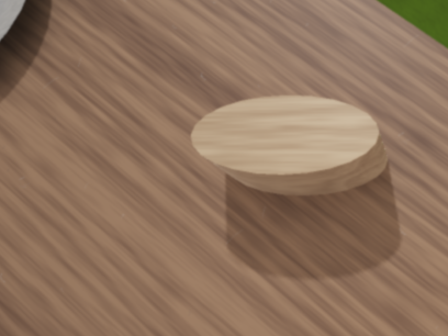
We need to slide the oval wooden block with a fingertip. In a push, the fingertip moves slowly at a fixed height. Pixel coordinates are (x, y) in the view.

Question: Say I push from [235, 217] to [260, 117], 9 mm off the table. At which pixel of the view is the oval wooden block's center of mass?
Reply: [296, 148]

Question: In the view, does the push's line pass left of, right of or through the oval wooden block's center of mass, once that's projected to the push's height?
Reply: Left of it

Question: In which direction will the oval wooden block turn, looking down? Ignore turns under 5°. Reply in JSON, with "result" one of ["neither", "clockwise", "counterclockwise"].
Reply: {"result": "clockwise"}
